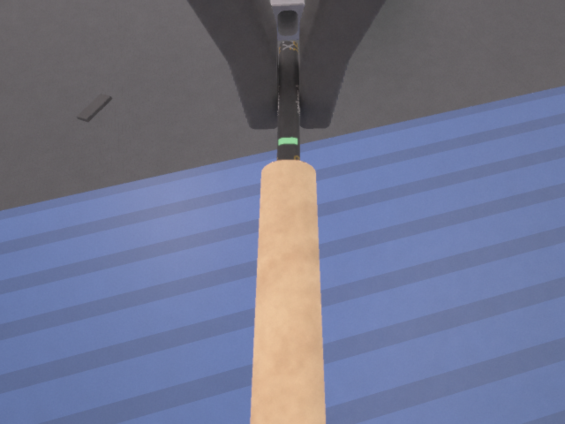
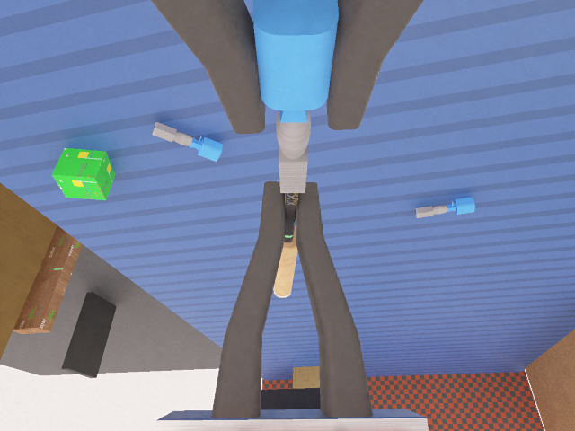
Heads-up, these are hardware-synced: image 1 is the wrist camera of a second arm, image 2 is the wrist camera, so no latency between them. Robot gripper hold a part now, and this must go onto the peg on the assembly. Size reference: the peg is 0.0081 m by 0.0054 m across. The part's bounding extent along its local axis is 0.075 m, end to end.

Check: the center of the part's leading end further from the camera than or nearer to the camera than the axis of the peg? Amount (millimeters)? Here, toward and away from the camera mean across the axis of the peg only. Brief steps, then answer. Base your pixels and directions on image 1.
Image 1: leading end at (287, 23), peg at (288, 53)
Image 2: leading end at (292, 179), peg at (291, 192)
Let g be the gap along the axis, d the offset away from image 1's camera, and s the offset to the right in image 1
s ≈ -0.3 mm
In image 1 it looks 8.1 mm out along the axis: 0.62 g - 0.78 d = 8.1
In image 2 it looks 5.1 mm out along the axis: 0.54 g + 0.84 d + 0.09 s = 5.1
Solving: g = 11.5 mm, d = -1.3 mm
=> 1.3 mm nearer
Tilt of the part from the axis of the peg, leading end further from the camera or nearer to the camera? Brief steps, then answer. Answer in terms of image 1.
Leading end at (287, 23)
10 mm back along its center line: (286, 0)
If it were straight, that would be at (287, 2)
The difference has a component of 2.5 px nearer to the camera
At about 3.16 px/mm, that's 2.5 / 3.16 = 0.8 mm
Its rear end leans asin(0.8 / 10) = 5° that way, so its leading end points further from the camera
=> Further
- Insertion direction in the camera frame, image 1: [-0.01, 0.88, -0.47]
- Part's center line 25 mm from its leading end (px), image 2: (293, 142)
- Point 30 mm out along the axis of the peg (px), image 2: (296, 146)
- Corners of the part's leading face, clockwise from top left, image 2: (280, 166), (304, 166), (305, 193), (280, 193)
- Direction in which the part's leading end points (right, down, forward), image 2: [0.01, 0.41, 0.91]
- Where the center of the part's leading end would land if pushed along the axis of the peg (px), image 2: (291, 195)
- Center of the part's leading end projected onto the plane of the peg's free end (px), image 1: (287, 49)
